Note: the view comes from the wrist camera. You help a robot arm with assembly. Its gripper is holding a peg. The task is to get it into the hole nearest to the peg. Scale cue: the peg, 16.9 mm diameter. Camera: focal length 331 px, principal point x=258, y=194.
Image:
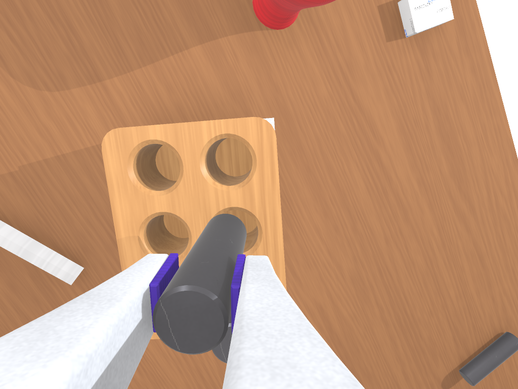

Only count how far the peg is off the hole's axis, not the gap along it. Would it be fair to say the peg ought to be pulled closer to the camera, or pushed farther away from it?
pushed
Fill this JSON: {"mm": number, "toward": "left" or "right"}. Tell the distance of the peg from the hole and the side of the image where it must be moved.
{"mm": 4, "toward": "right"}
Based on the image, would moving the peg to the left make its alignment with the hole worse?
Yes
